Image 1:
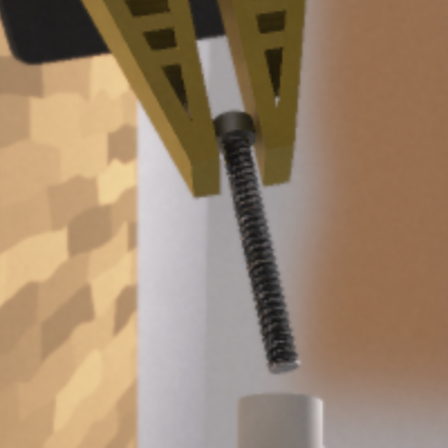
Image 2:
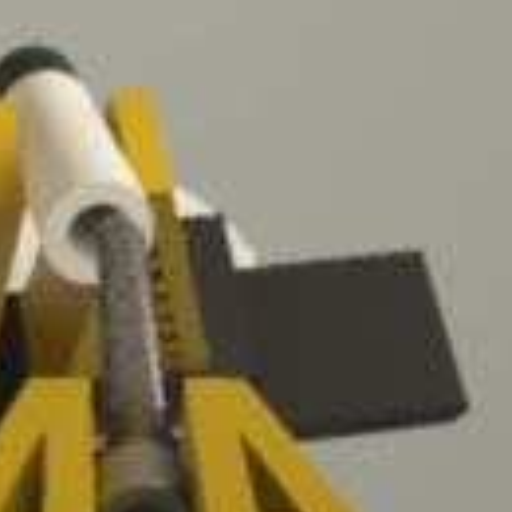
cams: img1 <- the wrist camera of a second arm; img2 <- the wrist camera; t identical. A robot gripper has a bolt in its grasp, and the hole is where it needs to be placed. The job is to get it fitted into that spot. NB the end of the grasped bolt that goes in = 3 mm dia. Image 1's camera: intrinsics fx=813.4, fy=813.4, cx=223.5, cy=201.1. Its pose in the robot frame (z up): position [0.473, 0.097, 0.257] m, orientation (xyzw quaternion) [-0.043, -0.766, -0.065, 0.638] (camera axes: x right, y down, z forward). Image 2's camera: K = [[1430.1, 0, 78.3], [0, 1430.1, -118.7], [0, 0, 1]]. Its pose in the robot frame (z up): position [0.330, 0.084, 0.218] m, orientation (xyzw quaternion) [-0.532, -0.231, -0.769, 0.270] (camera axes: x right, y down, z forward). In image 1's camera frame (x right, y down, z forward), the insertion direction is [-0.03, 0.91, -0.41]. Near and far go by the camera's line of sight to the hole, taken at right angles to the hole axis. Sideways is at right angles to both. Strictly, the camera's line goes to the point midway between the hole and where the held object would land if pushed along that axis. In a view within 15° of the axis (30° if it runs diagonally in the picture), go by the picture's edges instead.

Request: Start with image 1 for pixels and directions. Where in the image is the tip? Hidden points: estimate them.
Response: (284, 369)
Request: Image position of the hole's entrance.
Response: (279, 401)
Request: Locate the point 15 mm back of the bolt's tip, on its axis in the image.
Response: (251, 219)
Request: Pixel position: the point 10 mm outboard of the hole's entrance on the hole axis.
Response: (279, 290)
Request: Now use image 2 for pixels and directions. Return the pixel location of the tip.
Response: (120, 234)
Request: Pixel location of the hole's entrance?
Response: (99, 233)
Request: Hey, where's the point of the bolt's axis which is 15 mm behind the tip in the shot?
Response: (131, 375)
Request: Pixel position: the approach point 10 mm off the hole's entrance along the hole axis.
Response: (139, 320)
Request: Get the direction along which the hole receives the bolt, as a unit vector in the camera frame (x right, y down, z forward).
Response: [-0.22, -0.26, 0.94]
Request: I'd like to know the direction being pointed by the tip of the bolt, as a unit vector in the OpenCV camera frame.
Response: [-0.01, -0.24, 0.97]
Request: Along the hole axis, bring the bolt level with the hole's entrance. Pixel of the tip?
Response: (107, 209)
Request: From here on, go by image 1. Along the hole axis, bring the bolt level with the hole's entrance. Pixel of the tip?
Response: (284, 405)
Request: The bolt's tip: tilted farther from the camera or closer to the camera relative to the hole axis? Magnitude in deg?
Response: 1 degree closer
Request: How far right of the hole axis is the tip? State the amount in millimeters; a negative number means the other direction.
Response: 0.4
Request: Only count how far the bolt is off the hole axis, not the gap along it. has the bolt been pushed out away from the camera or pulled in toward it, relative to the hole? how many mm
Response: pushed out away from the camera, 1.6 mm
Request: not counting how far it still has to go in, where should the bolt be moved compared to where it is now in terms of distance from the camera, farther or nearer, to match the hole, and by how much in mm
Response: nearer, 1.6 mm
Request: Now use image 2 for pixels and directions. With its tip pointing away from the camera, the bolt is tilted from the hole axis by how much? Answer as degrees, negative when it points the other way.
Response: 6
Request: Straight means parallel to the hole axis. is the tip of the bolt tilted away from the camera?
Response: yes
